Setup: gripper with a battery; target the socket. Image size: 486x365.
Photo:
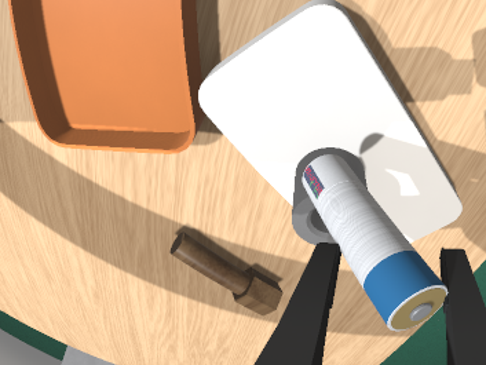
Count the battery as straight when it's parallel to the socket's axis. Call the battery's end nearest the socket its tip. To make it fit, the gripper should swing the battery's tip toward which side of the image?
Right
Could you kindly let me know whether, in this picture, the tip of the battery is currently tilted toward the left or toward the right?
The tip is tilted toward the left.
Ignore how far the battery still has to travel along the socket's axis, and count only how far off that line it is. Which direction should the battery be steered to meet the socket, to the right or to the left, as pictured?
It should be steered to the right.
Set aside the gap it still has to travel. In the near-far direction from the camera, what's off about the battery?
It's too near the camera.
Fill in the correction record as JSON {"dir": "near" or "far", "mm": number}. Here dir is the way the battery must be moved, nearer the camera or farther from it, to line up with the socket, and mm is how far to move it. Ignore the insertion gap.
{"dir": "far", "mm": 30}
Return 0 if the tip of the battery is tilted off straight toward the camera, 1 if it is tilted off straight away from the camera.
1
